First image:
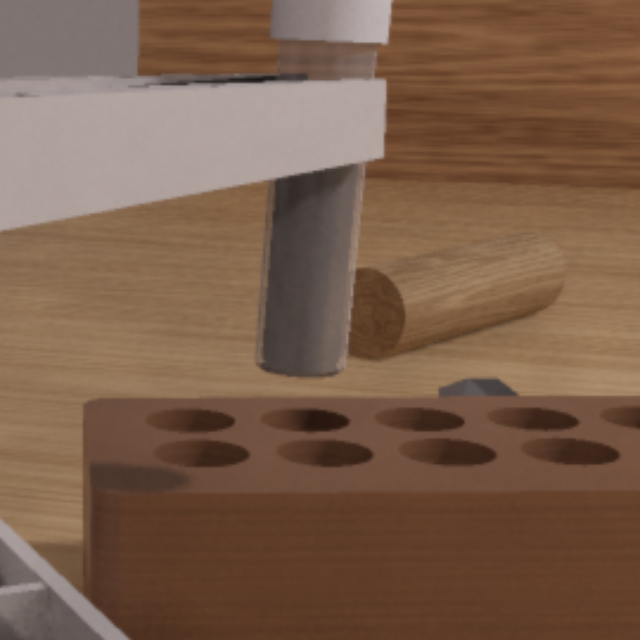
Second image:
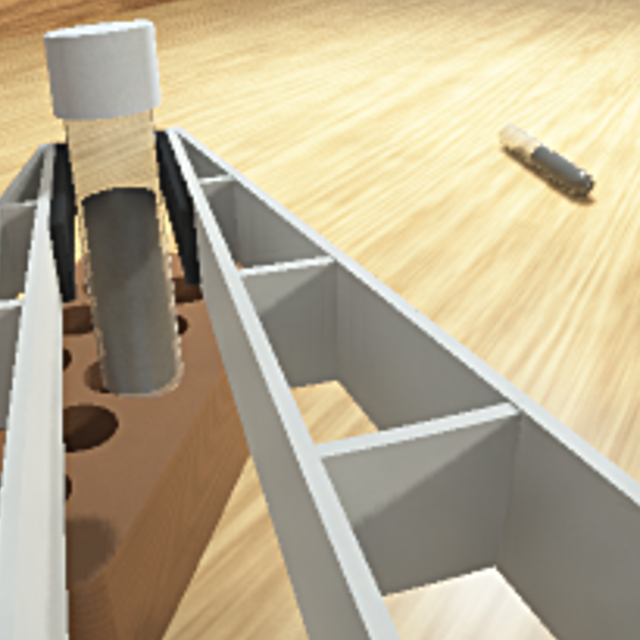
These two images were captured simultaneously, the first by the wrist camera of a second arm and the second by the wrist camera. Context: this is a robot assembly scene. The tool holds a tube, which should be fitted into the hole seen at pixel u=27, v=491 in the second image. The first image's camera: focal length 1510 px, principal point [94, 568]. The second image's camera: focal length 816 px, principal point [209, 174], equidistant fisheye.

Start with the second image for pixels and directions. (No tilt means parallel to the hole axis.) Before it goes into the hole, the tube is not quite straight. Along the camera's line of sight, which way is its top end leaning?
Away from the camera

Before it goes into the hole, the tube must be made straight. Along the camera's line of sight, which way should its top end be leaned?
Toward the camera

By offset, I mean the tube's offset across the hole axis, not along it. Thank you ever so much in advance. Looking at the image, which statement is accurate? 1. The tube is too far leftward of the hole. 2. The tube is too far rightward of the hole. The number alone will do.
2

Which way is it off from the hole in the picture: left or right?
Right
